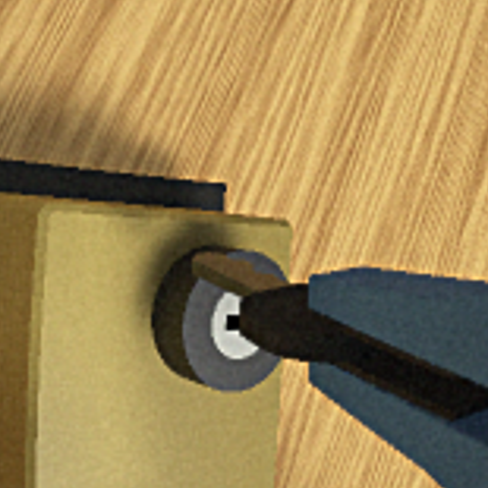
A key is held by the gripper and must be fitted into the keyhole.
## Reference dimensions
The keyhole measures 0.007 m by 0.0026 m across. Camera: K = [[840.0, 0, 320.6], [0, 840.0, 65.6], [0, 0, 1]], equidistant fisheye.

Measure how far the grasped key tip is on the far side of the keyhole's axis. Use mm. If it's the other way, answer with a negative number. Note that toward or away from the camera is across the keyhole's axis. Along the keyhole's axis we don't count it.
-12.5

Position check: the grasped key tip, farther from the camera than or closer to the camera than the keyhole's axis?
closer
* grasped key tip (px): (203,260)
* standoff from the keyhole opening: 2.2 mm
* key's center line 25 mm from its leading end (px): (287,298)
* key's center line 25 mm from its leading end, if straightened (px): (319,279)
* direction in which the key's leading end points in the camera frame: [-0.56, -0.01, 0.83]

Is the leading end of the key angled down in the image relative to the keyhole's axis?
no

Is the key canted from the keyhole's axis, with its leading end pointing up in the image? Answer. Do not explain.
yes
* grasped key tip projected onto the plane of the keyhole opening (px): (195,258)

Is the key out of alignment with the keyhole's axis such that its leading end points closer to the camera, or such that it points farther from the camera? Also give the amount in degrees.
farther, 11 deg

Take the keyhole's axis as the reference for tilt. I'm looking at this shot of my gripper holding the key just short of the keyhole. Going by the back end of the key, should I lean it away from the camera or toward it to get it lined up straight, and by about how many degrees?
Away from the camera, 11°
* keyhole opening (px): (241,322)
